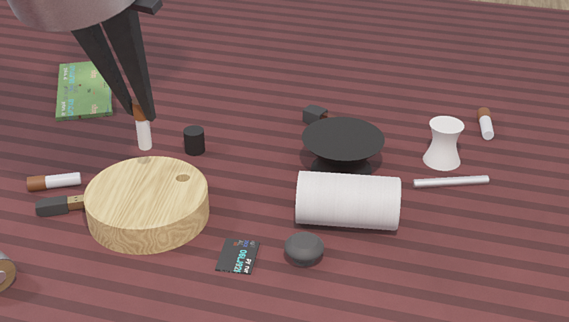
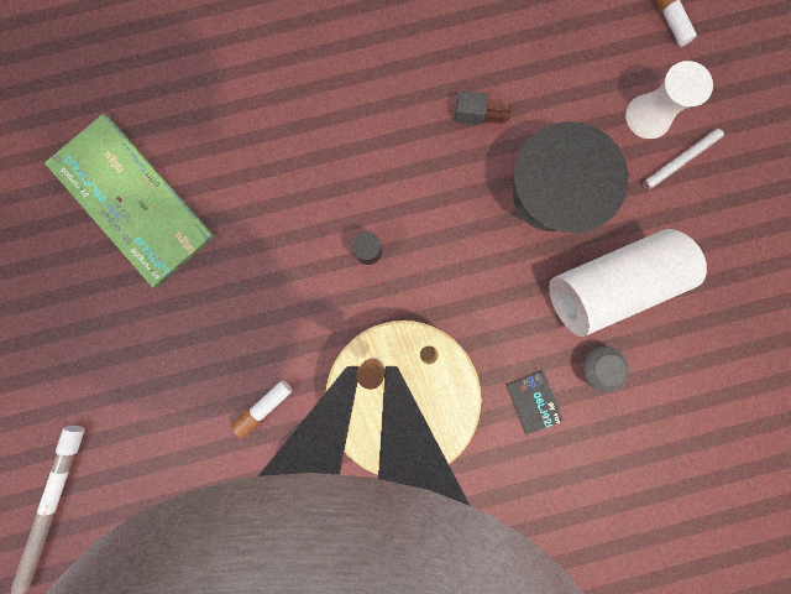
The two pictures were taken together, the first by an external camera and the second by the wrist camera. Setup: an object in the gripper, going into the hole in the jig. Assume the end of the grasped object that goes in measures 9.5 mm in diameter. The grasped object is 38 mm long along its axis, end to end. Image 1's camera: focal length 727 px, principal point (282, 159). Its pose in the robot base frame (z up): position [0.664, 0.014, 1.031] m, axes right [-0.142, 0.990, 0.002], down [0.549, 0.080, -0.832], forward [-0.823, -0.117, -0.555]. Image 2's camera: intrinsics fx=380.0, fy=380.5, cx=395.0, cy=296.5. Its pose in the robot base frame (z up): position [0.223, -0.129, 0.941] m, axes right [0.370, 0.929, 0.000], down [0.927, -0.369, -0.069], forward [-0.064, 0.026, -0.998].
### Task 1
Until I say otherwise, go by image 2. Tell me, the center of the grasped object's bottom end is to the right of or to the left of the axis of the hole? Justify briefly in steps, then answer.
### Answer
Tip at (375, 365), hole at (429, 354)
Gap along the axis ≈ 18.8 mm
Pushed straight in, it lands at (377, 361)
Its miss has a component of 51.9 px to the left
Scale that way ≈ 1.79 px/mm
Offset = 51.9 / 1.79 = 29.0 mm
=> Left

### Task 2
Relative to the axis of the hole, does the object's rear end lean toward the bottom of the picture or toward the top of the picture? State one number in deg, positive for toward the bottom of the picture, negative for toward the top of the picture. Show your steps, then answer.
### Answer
Tip at (375, 365)
30 mm back along its center line: (371, 372)
If it were straight, that would be at (371, 372)
The difference has a component of 0.0 px toward the bottom of the picture
At about 2.36 px/mm, that's 0.0 / 2.36 = 0.0 mm
Its rear end leans asin(0.0 / 30) = 0° that way
=> 0

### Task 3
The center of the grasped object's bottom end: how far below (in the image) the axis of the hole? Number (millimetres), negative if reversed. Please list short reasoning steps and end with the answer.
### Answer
Tip at (375, 365), hole at (429, 354)
Gap along the axis ≈ 18.8 mm
Pushed straight in, it lands at (377, 361)
Its miss has a component of 6.5 px toward the bottom of the picture
Scale that way ≈ 1.81 px/mm
Offset = 6.5 / 1.81 = 3.6 mm
=> +3.6
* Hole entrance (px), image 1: (182, 177)
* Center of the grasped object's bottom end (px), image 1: (145, 147)
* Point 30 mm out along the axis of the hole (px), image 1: (179, 142)
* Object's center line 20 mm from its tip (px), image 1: (142, 123)
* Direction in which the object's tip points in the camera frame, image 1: [0.00, 0.83, 0.56]
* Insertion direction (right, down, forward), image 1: [0.00, 0.83, 0.56]
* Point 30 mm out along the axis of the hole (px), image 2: (434, 360)
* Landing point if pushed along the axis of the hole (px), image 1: (148, 168)
